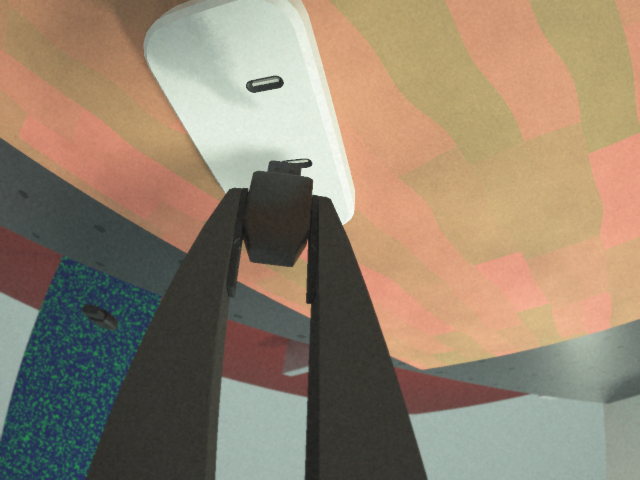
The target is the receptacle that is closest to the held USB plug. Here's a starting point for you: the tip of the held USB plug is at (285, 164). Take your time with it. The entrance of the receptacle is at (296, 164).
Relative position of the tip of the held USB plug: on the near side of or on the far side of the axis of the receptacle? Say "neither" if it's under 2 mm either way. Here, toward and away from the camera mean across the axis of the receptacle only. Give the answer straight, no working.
near side

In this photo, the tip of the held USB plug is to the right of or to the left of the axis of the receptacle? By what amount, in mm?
left, 2.7 mm

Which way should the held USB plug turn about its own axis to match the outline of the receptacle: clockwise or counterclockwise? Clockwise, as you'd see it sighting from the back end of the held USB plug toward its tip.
counterclockwise

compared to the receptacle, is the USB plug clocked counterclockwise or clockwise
clockwise

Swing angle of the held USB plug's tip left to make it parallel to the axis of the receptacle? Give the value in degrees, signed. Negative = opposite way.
-3.7

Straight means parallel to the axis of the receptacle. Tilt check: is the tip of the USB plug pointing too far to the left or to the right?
left

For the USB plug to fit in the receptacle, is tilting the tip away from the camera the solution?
No

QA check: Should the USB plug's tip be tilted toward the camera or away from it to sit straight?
The tip should be tilted 2.0° toward the camera.
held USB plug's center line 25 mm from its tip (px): (273, 248)
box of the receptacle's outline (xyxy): [281, 159, 311, 168]
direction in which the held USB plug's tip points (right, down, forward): [0.04, -0.82, 0.57]
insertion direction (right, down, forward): [0.11, -0.83, 0.55]

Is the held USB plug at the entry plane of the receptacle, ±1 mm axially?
no
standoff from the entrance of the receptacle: 8.5 mm
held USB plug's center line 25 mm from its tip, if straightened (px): (265, 249)
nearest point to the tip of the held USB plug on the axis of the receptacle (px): (291, 186)
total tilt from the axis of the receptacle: 4.2°
